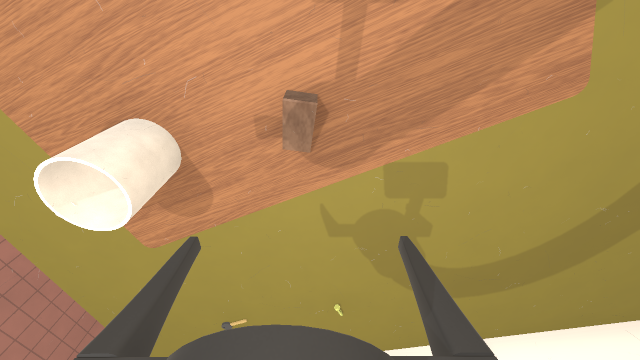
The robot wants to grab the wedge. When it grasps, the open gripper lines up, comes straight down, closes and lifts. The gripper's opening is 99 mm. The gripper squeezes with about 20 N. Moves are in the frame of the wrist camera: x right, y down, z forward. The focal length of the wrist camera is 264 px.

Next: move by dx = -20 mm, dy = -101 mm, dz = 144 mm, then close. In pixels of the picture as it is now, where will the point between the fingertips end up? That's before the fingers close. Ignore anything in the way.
(291, 112)

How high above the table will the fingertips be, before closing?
9 mm

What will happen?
It's held firmly, and lifts cleanly.

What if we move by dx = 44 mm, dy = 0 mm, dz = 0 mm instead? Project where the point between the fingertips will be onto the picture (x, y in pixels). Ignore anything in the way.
(387, 241)

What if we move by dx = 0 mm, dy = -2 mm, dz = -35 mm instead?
(291, 259)

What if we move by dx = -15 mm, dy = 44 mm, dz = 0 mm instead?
(269, 329)

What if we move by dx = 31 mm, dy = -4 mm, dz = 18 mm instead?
(357, 228)
